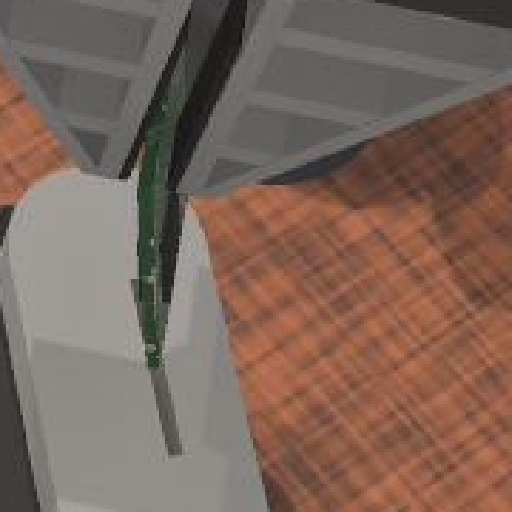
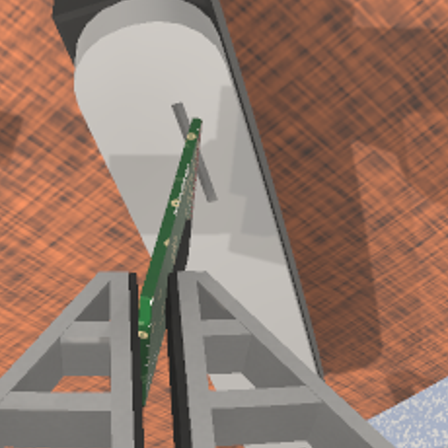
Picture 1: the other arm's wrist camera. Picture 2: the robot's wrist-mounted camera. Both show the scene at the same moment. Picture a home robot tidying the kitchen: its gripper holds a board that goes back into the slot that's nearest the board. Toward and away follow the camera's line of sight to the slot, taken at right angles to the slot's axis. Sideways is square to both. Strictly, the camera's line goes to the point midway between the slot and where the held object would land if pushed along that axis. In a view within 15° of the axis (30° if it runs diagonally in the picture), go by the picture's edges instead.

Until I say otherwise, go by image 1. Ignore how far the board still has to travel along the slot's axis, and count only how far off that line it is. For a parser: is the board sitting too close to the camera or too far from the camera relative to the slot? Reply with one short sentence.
It is too far from the camera.

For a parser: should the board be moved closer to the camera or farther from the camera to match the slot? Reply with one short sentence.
It should be moved closer to the camera.

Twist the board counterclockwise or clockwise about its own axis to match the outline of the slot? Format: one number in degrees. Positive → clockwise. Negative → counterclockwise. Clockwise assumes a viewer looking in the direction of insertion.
-20

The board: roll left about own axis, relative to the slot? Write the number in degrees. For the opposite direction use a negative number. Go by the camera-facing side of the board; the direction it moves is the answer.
20

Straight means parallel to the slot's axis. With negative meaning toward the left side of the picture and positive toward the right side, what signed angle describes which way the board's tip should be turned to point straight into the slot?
-15°

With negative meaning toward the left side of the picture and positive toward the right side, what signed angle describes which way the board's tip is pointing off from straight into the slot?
+15°

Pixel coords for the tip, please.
[167, 282]

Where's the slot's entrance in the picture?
[156, 365]

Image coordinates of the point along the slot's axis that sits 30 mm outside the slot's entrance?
[216, 250]

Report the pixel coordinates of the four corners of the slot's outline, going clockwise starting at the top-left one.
[129, 279], [144, 277], [183, 455], [168, 456]

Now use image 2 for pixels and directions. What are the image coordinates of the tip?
[191, 177]

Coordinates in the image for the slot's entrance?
[195, 155]

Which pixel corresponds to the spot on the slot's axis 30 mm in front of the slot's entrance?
[212, 281]

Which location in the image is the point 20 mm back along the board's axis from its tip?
[168, 262]

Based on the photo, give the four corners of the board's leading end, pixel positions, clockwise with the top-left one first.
[192, 116], [202, 118], [191, 230], [182, 229]

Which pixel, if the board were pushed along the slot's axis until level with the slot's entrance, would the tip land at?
[186, 132]

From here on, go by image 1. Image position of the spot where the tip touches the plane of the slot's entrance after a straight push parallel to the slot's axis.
[146, 325]

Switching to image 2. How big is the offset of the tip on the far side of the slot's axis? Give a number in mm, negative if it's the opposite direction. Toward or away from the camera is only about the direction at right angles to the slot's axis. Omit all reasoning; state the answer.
-6

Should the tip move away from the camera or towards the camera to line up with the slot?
Away
